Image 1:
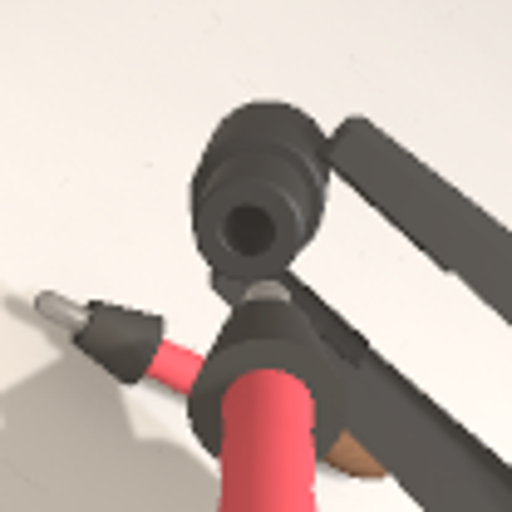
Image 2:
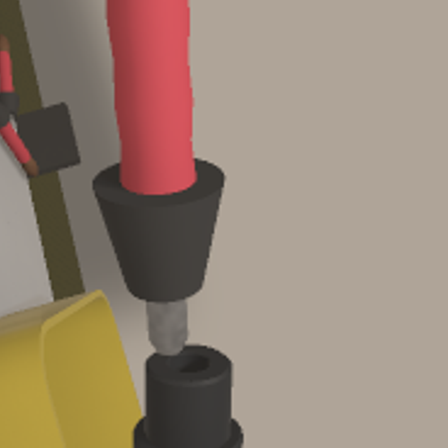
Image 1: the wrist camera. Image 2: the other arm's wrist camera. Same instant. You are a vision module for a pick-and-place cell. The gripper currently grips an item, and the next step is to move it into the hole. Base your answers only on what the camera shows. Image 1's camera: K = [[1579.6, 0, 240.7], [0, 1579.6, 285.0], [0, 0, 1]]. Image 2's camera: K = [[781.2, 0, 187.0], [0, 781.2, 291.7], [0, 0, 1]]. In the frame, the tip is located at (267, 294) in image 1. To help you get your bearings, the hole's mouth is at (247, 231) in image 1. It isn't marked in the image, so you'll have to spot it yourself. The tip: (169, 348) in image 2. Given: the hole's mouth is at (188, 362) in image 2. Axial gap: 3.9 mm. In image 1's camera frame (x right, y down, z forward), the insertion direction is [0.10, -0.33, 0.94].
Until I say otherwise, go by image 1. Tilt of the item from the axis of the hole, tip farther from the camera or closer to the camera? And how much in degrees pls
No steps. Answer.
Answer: 6° closer
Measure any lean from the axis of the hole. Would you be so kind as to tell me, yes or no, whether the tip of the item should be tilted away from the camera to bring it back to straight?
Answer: Yes
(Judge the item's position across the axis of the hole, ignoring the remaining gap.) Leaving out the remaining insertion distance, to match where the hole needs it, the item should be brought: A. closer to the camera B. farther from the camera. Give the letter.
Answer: A
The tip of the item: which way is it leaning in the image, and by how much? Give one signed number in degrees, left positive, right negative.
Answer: 6°
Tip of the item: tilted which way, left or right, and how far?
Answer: 6° to the left
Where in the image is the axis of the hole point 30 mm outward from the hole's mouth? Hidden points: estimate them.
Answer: (208, 358)
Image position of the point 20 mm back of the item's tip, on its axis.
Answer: (267, 415)
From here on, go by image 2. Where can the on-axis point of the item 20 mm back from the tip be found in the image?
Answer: (157, 169)
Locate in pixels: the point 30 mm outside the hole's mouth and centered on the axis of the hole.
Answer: (191, 88)
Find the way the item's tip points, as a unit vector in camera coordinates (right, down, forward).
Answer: [0.04, 0.86, 0.51]
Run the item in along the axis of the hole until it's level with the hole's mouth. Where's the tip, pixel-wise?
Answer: (169, 381)
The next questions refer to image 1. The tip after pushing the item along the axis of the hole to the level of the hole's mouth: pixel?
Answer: (270, 279)
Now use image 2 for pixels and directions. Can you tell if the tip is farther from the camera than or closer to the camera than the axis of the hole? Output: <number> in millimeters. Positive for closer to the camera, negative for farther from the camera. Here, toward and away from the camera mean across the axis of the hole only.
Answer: 4.5
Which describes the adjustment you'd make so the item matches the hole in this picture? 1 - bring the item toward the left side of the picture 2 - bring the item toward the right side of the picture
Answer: 2
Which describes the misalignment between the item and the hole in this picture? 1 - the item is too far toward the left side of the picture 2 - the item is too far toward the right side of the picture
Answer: 1
